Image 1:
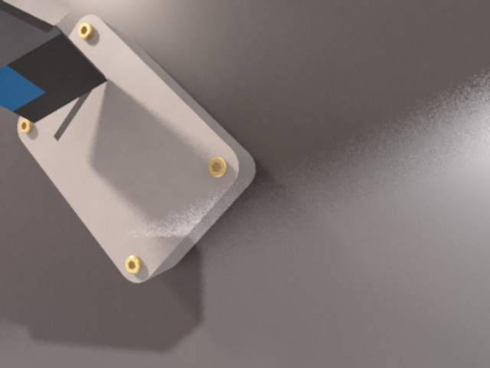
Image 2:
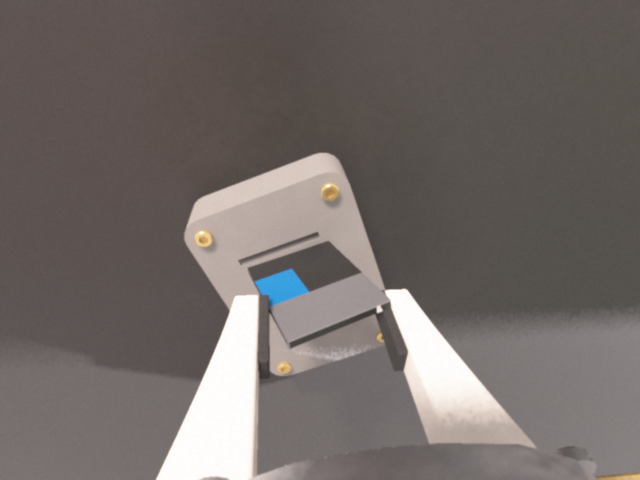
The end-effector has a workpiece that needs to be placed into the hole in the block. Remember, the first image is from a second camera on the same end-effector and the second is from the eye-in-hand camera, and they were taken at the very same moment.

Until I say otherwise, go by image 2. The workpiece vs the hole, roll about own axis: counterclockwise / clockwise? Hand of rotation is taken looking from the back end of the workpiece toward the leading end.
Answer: clockwise
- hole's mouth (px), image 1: (75, 108)
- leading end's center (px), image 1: (70, 99)
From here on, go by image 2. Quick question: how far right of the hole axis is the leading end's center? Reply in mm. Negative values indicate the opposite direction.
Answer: 2.8
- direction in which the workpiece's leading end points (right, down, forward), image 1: [0.12, 0.23, 0.96]
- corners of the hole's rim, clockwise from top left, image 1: (95, 73), (100, 78), (57, 141), (53, 136)
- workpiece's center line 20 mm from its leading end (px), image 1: (10, 55)
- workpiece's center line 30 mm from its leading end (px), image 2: (338, 318)
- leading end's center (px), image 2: (289, 256)
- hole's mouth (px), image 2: (279, 249)
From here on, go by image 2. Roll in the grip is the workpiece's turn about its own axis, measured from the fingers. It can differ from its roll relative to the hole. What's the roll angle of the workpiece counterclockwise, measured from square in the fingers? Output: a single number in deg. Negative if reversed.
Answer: 9.8
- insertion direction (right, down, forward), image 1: [0.34, 0.00, 0.94]
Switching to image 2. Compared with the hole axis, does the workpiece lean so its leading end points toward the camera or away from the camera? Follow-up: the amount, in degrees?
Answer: away, 6.5°
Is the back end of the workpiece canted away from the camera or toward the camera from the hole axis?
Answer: toward
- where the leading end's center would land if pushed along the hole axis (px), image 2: (288, 248)
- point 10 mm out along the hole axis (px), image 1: (44, 100)
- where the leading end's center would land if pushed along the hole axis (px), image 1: (82, 103)
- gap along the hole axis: 4.1 mm
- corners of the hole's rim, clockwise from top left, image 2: (237, 260), (317, 231), (320, 238), (241, 266)
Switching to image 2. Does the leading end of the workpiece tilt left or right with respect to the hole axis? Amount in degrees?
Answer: left, 17.5°
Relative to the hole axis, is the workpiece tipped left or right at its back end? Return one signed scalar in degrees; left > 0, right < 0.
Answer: -17.5
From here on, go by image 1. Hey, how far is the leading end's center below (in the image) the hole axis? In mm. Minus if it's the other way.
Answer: -2.0
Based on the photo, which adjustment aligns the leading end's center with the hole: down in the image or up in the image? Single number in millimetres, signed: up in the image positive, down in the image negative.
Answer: -2.0
